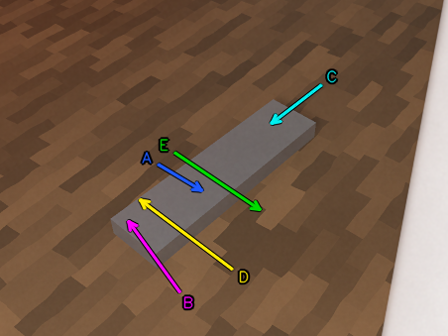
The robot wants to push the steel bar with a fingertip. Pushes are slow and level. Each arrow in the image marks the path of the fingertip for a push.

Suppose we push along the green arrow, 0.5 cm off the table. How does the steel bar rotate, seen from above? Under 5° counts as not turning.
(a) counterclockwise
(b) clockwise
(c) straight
a
